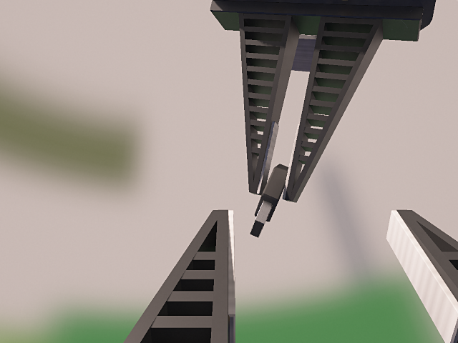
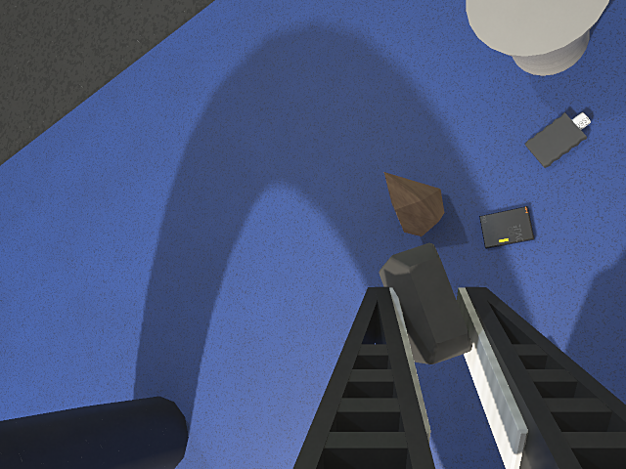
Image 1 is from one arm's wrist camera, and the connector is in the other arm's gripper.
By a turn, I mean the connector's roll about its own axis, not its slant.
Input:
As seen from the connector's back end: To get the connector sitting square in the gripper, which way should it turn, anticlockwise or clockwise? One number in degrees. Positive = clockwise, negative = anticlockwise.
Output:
18.6
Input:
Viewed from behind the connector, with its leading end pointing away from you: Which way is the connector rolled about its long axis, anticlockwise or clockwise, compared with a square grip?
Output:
anticlockwise
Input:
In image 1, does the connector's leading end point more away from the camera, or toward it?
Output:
toward
